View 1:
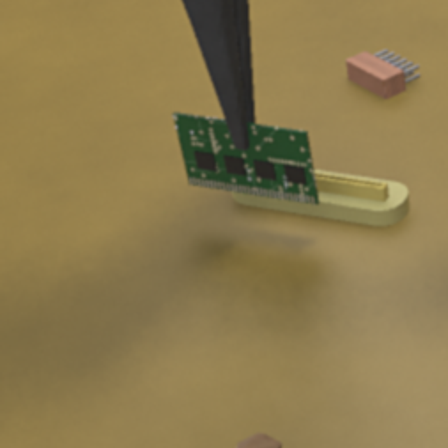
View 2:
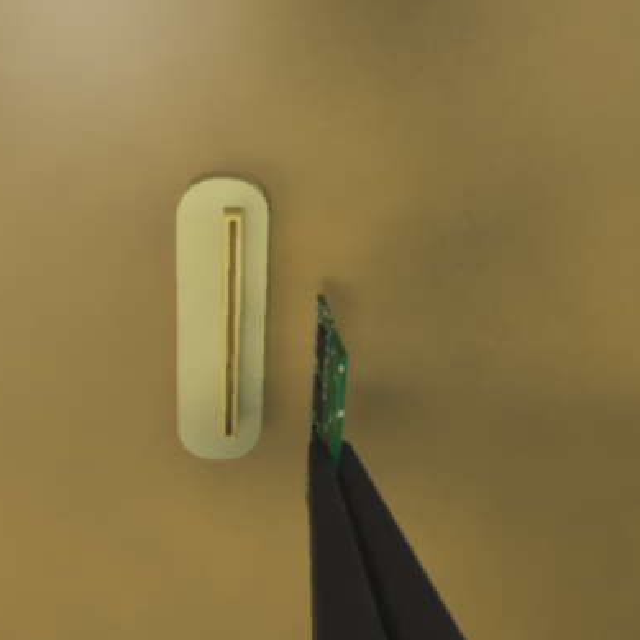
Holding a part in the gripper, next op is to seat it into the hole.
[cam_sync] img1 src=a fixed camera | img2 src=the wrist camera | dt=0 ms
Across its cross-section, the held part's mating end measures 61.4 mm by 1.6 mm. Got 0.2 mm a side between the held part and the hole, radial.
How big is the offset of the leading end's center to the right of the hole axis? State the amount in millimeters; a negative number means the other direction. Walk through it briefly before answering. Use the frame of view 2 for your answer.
Leading end at (313, 400), hole at (231, 333)
Gap along the axis ≈ 1.0 mm
Pushed straight in, it lands at (312, 398)
Its miss has a component of 68.4 px to the right
Scale that way ≈ 3.78 px/mm
Offset = 68.4 / 3.78 = 18.1 mm
Answer: 18.1
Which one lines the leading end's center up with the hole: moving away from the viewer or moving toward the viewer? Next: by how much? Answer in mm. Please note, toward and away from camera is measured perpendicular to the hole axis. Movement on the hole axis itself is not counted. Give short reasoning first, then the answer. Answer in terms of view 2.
View 2: leading end at (313, 400), hole at (231, 333)
View 1: leading end at (253, 194), hole at (317, 175)
Let g be the gap along the axis, d the offset away from view 2's camera, and s the offset to the right in view 2
s ≈ 18.1 mm
In view 2 it looks 19.7 mm out along the axis: 0.43 g + 0.9 d - 0.1 s = 19.7
In view 1 it looks -4.0 mm out along the axis: 0.86 g + 0.17 d - 0.49 s = -4.0
Solving: g = 1.0 mm, d = 23.4 mm
Answer: Toward, 23.4 mm
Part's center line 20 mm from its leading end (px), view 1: (245, 153)
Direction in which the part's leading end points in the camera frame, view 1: [0.02, 0.79, 0.61]
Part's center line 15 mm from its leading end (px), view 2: (321, 431)
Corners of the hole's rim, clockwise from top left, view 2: (229, 222), (237, 222), (232, 433), (225, 433)
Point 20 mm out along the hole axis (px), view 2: (234, 369)
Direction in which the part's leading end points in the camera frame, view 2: [-0.01, -0.34, 0.94]
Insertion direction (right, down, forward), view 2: [-0.01, -0.34, 0.94]
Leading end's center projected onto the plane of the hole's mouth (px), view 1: (253, 196)
